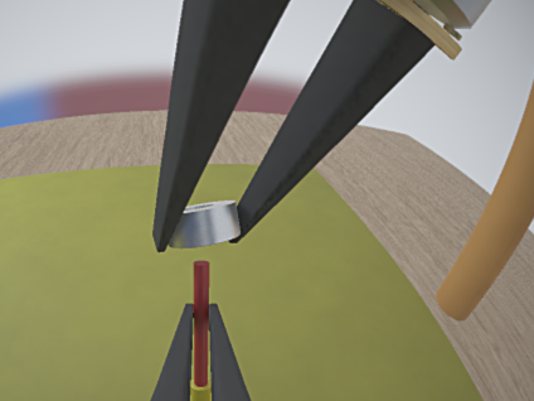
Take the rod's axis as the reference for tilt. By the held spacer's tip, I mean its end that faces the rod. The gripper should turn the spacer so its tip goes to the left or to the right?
So the tip goes to the left.
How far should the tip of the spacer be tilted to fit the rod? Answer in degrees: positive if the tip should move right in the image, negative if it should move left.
-10°
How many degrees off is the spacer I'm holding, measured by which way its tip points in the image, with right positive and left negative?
10°
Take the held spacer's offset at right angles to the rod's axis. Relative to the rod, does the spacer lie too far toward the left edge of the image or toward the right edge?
It lies too far toward the right edge.
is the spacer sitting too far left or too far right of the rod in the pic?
too far right
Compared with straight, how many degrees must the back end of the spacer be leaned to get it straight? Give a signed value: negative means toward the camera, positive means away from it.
-3°
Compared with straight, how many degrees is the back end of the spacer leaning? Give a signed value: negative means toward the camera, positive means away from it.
+3°
